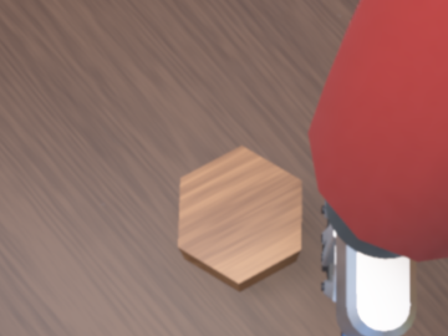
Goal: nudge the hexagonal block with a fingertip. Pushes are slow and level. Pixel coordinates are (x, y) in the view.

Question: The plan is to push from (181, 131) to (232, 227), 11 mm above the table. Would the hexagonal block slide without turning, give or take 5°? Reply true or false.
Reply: false
